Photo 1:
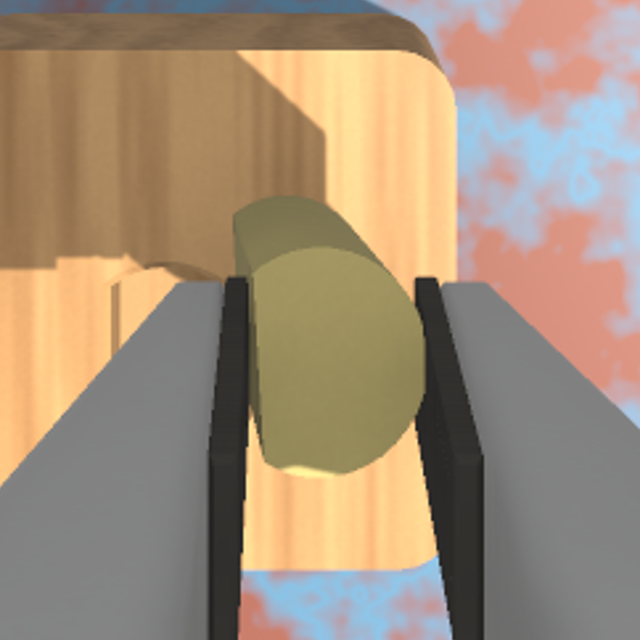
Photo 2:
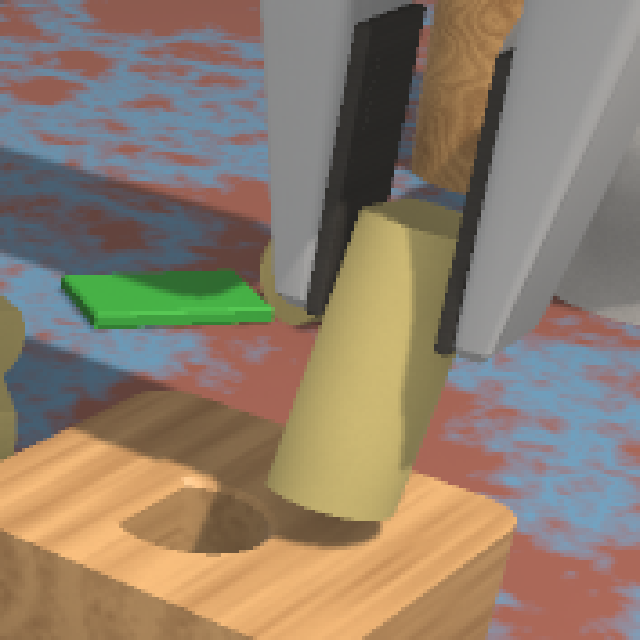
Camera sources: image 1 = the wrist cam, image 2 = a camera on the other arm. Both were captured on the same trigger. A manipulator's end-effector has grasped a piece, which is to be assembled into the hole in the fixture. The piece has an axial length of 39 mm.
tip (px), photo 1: [285, 284]
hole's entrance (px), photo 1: [166, 363]
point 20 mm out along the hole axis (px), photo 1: [152, 438]
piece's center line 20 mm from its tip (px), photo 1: [301, 319]
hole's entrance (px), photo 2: [192, 514]
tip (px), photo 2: [325, 489]
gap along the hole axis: 5.2 mm
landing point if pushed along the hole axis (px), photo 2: [319, 523]
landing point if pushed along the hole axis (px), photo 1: [285, 269]
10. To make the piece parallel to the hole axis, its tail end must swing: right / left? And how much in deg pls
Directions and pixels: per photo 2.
8° left
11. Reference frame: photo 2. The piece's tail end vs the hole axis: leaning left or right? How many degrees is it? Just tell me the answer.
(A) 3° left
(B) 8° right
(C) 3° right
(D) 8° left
B
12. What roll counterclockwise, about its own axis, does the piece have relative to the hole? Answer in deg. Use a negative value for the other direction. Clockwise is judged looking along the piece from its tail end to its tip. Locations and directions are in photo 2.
+3
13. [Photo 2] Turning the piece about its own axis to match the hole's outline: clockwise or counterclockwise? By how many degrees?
3° clockwise
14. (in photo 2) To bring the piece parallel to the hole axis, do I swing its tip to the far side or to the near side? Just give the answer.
far side
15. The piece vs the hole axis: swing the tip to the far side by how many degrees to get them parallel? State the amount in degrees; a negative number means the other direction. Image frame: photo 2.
+6
